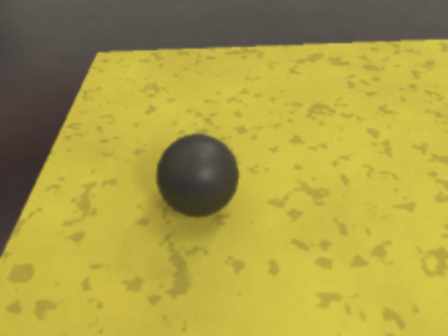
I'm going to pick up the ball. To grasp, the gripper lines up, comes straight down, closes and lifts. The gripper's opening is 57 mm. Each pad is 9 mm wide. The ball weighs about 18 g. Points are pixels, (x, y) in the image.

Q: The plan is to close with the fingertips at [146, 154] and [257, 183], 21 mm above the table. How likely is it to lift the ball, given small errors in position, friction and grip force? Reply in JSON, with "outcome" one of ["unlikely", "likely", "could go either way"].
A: {"outcome": "likely"}
